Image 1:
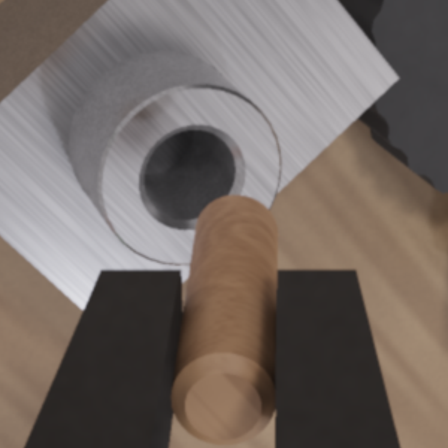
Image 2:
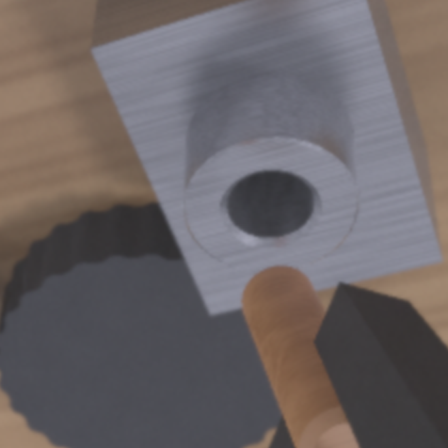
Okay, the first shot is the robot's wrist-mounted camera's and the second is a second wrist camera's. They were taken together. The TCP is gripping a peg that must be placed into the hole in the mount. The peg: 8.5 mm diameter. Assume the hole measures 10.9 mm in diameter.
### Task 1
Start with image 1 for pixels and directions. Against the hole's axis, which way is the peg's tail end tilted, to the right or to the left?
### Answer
Left
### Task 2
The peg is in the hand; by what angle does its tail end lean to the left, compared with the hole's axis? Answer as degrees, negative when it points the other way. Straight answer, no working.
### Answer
21
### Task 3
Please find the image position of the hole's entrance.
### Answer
(192,178)
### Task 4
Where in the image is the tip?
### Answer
(236,229)
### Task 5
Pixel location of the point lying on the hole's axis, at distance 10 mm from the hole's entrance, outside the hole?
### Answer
(221,210)
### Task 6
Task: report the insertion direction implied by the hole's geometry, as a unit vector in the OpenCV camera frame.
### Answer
[-0.36, -0.41, 0.84]
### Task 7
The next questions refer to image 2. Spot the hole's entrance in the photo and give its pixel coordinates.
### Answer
(270,209)
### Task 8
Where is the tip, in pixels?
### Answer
(276,295)
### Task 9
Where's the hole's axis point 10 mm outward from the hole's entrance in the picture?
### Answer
(271,262)
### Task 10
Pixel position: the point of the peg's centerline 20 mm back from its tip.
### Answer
(310,370)
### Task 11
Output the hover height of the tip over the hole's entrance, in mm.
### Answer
16.0
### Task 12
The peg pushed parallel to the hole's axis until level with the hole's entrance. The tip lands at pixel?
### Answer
(274,208)
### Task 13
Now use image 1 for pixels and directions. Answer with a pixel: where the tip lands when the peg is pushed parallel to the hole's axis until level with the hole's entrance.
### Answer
(189,175)
